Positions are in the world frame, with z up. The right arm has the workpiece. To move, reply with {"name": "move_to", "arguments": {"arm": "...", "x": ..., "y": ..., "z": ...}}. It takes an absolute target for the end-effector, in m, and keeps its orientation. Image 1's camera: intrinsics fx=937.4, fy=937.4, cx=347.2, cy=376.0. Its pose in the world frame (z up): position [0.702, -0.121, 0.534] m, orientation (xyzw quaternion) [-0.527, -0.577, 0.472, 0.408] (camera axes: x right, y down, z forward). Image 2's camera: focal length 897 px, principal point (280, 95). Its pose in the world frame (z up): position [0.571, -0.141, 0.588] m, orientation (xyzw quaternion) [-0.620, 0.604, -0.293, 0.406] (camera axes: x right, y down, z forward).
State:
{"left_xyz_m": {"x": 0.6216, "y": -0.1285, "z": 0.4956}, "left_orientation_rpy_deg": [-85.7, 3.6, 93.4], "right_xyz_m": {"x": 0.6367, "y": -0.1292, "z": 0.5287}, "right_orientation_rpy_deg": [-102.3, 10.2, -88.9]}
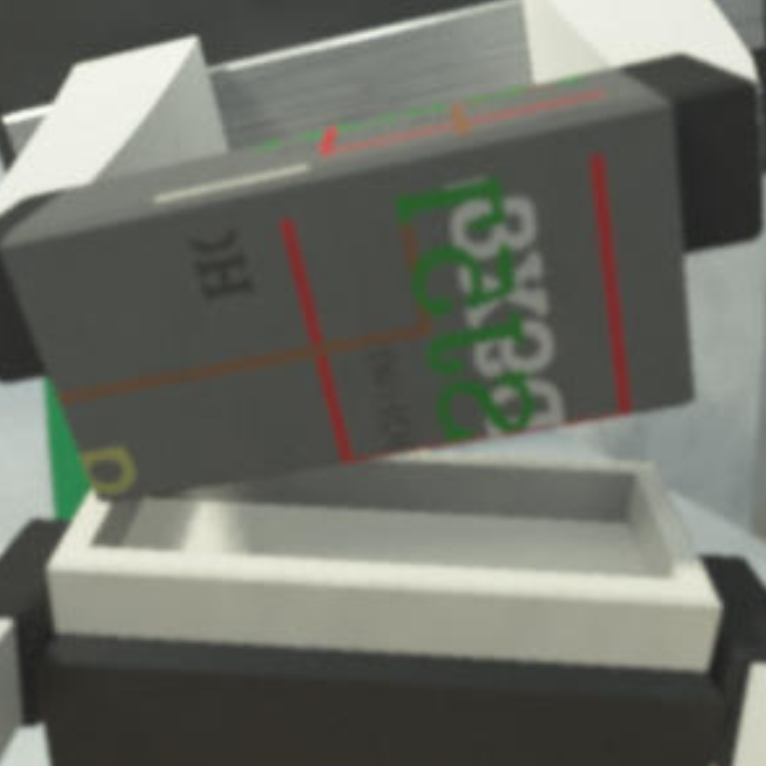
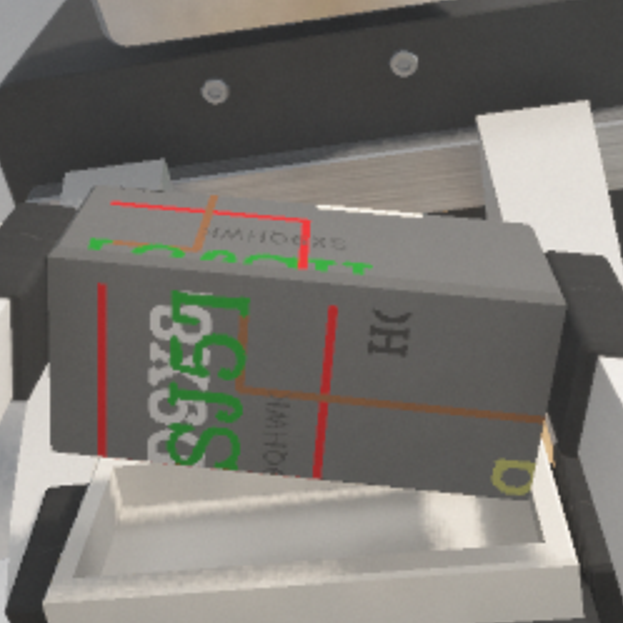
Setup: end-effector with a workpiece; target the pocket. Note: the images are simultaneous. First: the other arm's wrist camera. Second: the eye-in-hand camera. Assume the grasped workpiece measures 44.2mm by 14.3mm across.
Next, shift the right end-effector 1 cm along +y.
{"name": "move_to", "arguments": {"arm": "right", "x": 0.6367, "y": -0.1192, "z": 0.5287}}
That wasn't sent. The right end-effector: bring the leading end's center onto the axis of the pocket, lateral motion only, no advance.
{"name": "move_to", "arguments": {"arm": "right", "x": 0.6366, "y": -0.1292, "z": 0.5287}}
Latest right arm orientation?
[-102.3, 10.2, -88.9]
